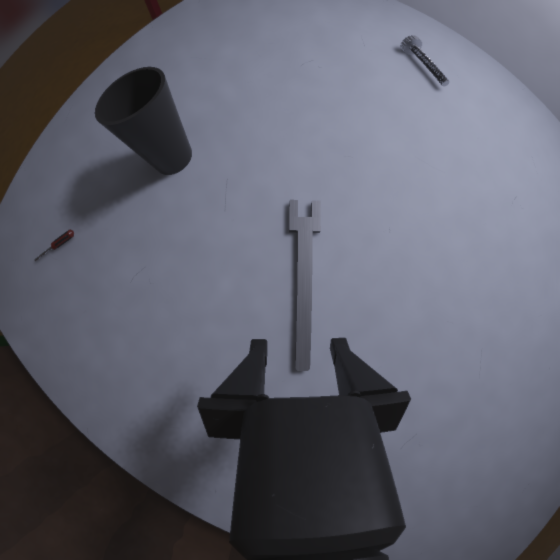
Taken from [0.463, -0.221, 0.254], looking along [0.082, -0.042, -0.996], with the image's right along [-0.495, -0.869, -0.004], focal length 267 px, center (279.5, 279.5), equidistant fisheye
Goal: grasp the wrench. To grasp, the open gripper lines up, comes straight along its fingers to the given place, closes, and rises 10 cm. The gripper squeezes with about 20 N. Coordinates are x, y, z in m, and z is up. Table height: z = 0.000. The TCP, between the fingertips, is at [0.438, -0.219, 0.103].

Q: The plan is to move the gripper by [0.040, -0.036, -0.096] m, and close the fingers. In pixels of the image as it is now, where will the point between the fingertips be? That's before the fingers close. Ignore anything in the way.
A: [304, 272]

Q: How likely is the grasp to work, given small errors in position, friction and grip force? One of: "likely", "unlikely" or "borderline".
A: likely
